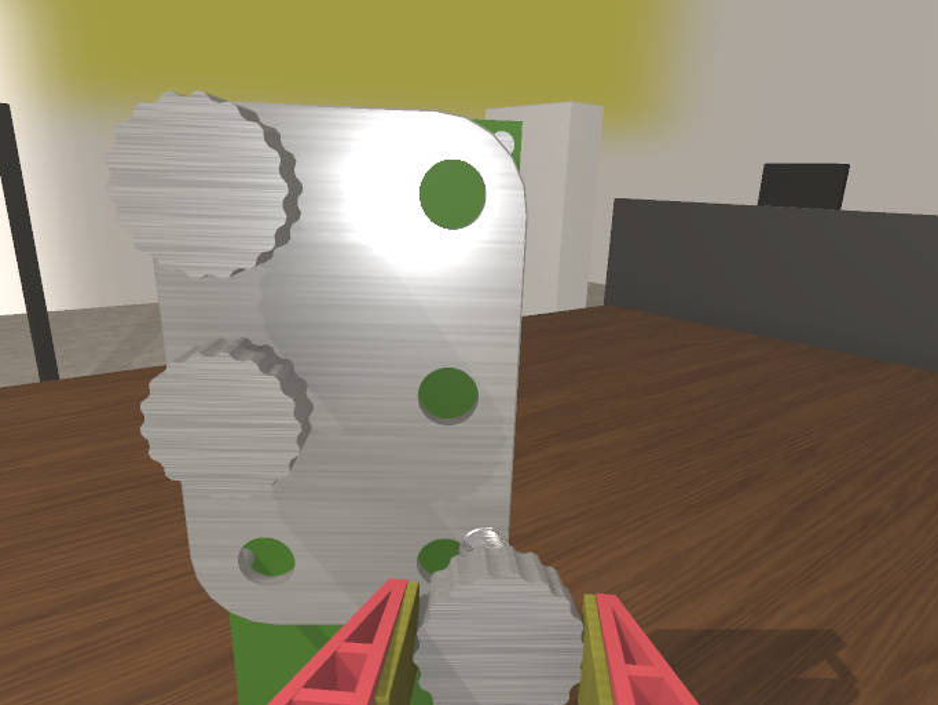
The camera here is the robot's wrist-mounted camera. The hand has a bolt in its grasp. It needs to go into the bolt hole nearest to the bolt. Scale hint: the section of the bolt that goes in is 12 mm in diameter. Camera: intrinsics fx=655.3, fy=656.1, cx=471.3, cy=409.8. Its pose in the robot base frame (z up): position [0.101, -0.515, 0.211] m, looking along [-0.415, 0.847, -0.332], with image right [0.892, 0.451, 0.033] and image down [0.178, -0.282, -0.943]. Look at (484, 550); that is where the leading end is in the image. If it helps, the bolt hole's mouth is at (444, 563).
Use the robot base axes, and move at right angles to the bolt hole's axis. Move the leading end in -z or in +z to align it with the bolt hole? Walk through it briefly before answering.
Move right ≈ -9.4 mm, along [0.87, 0.49, 0.08]
Move away from the camera ≈ 4.7 mm, along [0.07, 0.04, -1.00]
z: -9.4 × 0.08 + 4.7 × -1.0 = -5.5 mm
Answer: -z

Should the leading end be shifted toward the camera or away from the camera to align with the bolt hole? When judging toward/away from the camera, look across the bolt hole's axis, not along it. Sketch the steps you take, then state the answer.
Leading end at (484, 550), bolt hole at (444, 563)
Gap along the axis ≈ 3.3 mm
Pushed straight in, it lands at (483, 542)
Its miss has a component of 17.6 px toward the camera
Scale that way ≈ 3.71 px/mm
Offset = 17.6 / 3.71 = 4.7 mm
Answer: Away

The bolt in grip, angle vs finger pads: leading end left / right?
Left

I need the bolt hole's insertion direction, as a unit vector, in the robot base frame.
[-0.49, 0.87, 0.00]

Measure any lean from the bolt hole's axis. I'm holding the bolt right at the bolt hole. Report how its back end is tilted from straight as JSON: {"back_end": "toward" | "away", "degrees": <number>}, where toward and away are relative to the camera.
{"back_end": "toward", "degrees": 8}

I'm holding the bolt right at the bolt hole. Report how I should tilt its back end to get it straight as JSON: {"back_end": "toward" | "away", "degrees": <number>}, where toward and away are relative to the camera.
{"back_end": "away", "degrees": 8}

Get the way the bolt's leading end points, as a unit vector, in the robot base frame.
[-0.48, 0.86, -0.14]

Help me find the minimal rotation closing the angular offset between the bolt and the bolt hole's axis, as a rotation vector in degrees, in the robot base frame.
[7, 4, 0]
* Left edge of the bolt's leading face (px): (459, 552)
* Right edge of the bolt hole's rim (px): (472, 561)
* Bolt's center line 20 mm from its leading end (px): (490, 591)
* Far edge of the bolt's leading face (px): (485, 573)
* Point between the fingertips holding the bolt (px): (498, 628)
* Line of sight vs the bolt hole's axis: 33°
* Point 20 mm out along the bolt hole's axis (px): (444, 616)
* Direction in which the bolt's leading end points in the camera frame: [-0.05, -0.19, 0.98]
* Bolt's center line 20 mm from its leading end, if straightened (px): (490, 604)
